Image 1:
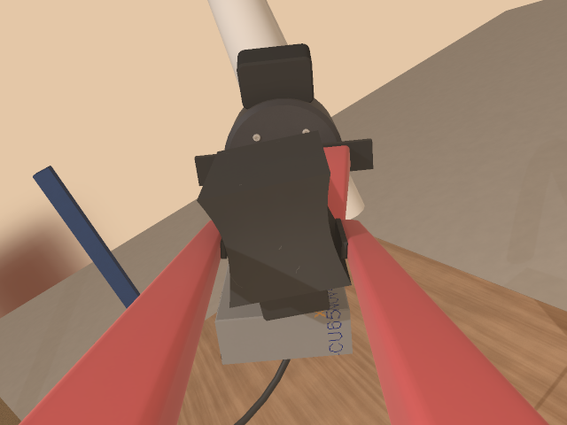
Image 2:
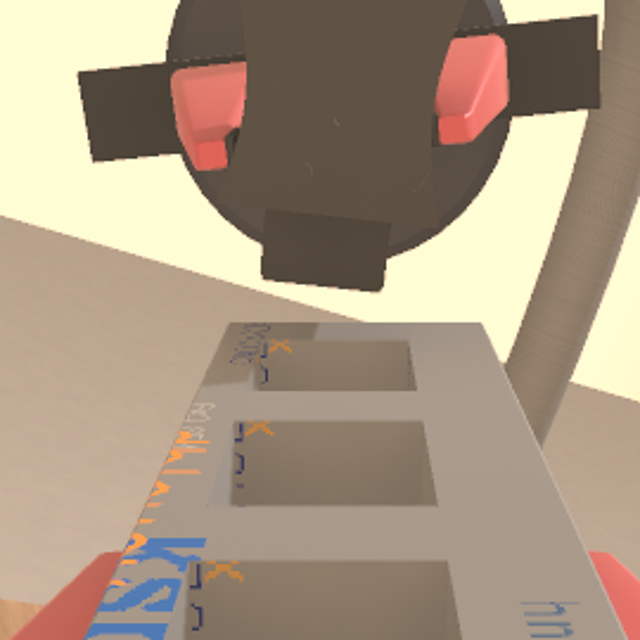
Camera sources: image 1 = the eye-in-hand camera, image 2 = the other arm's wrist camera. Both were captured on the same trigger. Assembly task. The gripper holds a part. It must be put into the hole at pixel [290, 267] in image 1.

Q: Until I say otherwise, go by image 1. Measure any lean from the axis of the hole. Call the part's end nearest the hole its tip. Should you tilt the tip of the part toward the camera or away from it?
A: toward
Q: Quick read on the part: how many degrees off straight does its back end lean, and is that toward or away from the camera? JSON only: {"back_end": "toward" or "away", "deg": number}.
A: {"back_end": "toward", "deg": 2}
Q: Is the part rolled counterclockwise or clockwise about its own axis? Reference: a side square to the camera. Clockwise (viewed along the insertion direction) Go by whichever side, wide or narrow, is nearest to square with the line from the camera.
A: Clockwise
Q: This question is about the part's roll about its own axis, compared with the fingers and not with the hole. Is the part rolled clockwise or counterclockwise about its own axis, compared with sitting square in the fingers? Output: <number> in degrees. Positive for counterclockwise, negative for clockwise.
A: 0
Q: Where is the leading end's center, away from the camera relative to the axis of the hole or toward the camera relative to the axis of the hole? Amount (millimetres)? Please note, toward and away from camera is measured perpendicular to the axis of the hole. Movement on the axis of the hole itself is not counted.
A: 29 mm toward
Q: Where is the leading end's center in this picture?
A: [296, 289]
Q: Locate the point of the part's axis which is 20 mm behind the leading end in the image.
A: [281, 229]
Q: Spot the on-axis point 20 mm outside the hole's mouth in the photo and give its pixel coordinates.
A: [285, 214]
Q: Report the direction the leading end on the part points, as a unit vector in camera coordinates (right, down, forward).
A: [0.21, 0.90, 0.38]
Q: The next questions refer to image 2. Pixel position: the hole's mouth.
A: [332, 363]
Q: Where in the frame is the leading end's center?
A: [323, 275]
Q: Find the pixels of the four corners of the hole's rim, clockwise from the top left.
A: [260, 340], [408, 340], [417, 391], [243, 391]
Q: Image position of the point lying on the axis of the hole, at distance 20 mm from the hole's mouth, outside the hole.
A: [331, 214]
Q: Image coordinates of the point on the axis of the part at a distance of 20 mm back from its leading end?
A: [336, 141]
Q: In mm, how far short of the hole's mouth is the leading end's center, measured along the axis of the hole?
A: 7 mm
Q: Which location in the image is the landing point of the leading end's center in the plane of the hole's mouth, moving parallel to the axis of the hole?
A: [323, 323]
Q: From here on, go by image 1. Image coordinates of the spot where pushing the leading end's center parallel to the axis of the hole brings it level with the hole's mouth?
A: [298, 311]
